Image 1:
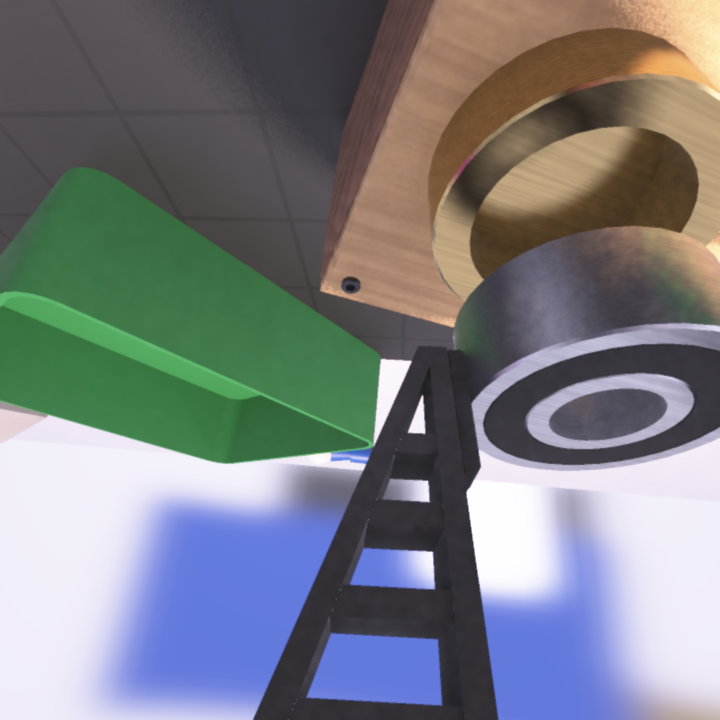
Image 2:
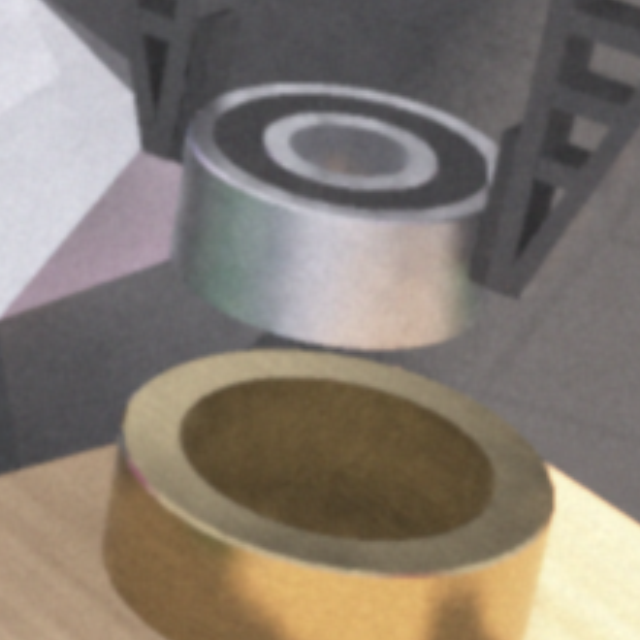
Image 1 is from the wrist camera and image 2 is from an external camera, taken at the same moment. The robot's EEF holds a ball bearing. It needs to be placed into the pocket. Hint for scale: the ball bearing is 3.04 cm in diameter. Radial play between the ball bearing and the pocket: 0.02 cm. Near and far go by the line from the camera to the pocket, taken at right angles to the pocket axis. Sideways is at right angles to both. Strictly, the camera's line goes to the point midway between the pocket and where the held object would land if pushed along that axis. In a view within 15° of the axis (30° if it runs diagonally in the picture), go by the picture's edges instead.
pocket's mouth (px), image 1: (575, 230)
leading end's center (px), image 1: (576, 326)
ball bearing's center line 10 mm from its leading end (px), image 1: (598, 394)
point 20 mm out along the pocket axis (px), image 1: (614, 334)
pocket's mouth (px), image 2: (336, 455)
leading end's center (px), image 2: (327, 271)
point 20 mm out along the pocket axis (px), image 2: (370, 275)
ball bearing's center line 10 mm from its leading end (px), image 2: (345, 177)
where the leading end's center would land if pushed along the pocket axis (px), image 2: (297, 439)
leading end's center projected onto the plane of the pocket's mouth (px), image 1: (545, 230)
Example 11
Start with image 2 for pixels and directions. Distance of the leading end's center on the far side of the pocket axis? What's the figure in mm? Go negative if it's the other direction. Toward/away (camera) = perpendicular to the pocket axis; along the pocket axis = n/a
+1.6
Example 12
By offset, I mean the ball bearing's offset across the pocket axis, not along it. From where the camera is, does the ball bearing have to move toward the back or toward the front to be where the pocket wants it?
front
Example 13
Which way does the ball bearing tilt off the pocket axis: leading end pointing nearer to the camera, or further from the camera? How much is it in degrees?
0°
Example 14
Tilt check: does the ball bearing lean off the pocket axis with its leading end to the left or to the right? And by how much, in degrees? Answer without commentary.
0°
